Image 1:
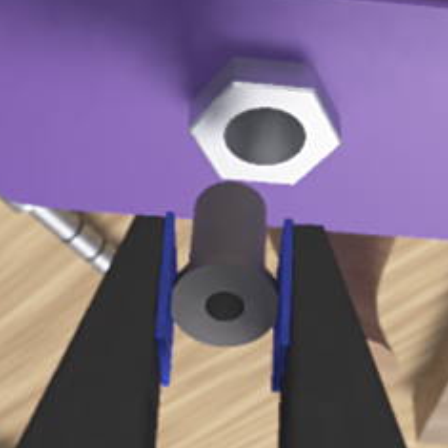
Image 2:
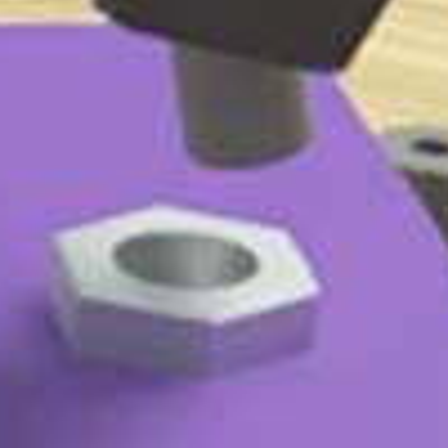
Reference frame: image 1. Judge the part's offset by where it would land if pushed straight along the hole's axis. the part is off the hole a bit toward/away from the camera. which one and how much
away, 2.3 mm
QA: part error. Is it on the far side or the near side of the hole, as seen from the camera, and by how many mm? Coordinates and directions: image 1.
Far side, 2.3 mm
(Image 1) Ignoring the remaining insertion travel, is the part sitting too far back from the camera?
Yes.
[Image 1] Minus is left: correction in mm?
4.4 mm
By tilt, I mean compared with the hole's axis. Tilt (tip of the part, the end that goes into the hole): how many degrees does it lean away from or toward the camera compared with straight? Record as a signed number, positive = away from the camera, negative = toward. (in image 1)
14°
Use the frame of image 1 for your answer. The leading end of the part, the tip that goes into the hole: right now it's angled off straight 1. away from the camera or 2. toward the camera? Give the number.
1
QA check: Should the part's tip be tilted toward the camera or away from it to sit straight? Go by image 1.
The tip should be tilted 14° toward the camera.
